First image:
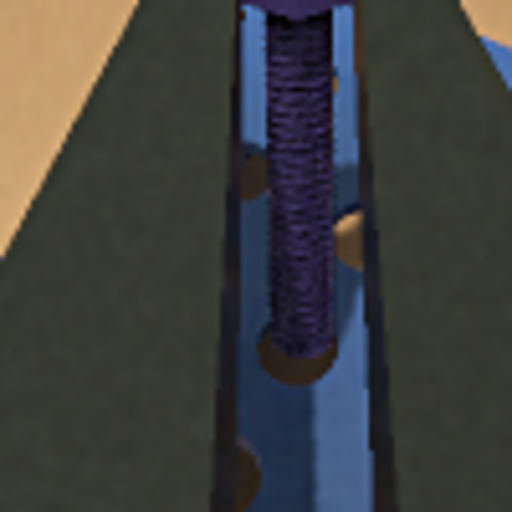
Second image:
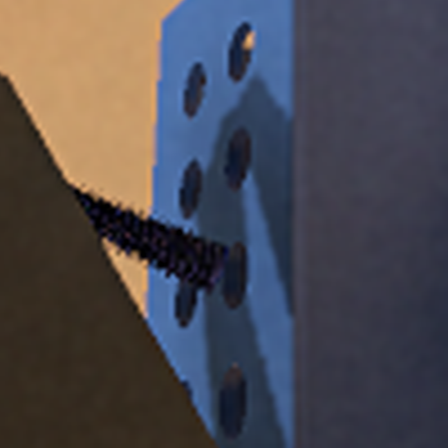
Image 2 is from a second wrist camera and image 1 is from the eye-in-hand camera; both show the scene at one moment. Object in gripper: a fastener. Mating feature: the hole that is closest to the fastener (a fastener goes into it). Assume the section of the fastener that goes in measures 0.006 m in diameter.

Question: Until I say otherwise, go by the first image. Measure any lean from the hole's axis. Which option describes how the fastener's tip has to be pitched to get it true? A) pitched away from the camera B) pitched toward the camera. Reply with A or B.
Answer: A
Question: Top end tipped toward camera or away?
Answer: away
